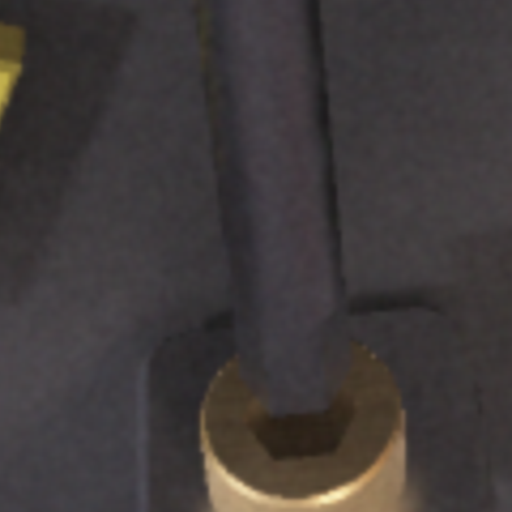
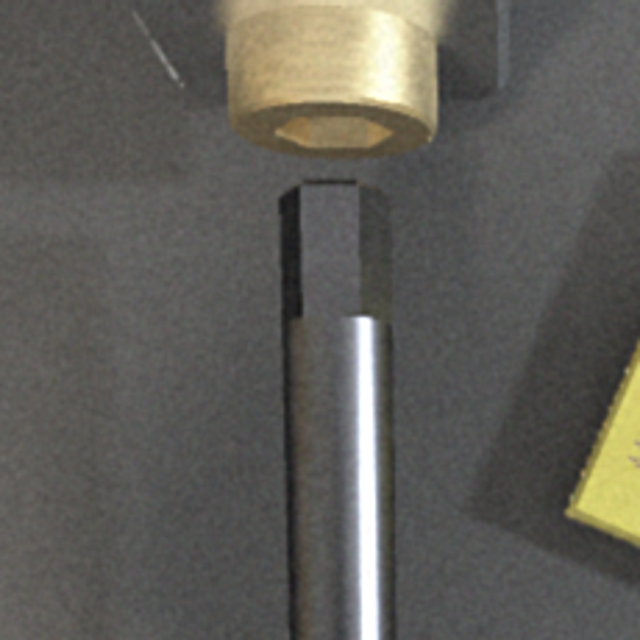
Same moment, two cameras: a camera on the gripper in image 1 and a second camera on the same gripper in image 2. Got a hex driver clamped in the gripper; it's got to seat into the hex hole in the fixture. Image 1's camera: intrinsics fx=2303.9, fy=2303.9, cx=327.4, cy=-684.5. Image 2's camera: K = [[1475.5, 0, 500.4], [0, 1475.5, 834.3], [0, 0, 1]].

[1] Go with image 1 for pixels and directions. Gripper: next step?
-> It's lined up and straight, so push it straight in.
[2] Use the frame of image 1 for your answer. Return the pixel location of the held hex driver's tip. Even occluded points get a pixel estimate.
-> [296, 375]
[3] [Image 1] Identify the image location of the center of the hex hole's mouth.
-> [300, 411]
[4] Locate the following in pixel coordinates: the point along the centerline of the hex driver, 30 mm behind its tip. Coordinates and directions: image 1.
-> [265, 88]
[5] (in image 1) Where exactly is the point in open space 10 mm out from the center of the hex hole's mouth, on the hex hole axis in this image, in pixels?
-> [291, 322]
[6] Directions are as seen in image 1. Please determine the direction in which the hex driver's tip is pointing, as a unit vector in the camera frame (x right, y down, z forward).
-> [0.07, 0.89, 0.46]
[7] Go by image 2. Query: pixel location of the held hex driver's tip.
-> [334, 190]
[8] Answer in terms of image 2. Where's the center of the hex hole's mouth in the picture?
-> [333, 132]
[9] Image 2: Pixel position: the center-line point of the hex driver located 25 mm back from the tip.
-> [341, 522]
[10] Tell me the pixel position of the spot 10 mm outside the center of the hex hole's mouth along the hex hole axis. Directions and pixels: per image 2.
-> [336, 270]
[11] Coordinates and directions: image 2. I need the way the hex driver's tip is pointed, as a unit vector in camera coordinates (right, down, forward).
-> [0.00, -0.99, -0.17]
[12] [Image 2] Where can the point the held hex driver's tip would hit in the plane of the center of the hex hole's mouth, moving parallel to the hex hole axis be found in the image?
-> [333, 132]
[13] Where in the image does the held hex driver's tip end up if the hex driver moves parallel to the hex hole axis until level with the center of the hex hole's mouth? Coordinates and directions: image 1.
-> [300, 411]
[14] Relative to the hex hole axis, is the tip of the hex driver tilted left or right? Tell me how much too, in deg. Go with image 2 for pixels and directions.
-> 0°
